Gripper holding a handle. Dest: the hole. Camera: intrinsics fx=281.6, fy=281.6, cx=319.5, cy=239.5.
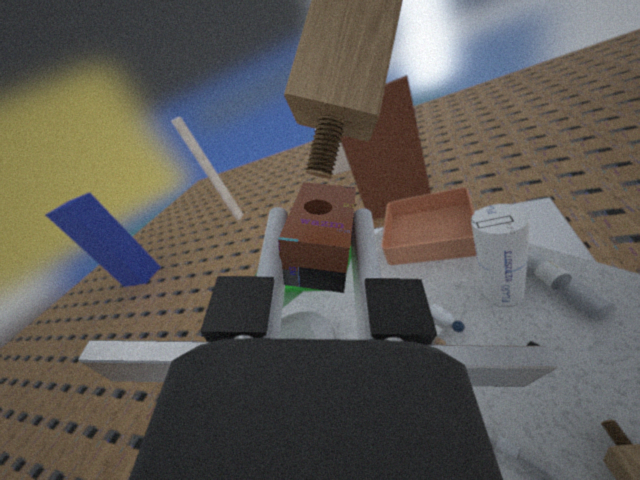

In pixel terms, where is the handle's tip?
(318, 175)
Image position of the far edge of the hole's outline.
(318, 199)
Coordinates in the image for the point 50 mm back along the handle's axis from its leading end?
(355, 23)
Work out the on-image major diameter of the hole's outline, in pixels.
29 px
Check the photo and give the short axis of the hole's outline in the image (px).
15 px
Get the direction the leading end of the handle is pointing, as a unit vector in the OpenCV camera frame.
[-0.24, 0.96, 0.10]
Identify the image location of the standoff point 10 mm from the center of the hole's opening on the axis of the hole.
(318, 182)
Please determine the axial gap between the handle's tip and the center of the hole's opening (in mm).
14.0 mm
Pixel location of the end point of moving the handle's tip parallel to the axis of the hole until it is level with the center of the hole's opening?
(317, 210)
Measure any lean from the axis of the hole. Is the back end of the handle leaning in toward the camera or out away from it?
away
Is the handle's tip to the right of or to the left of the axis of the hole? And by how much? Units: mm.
Left, 0.3 mm
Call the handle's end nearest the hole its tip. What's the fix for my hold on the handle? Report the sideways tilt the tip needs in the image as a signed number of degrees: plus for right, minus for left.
12°
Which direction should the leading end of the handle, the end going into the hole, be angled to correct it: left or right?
right
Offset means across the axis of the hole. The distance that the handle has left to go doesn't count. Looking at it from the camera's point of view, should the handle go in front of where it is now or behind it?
behind
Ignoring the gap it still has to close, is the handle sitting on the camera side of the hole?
Yes
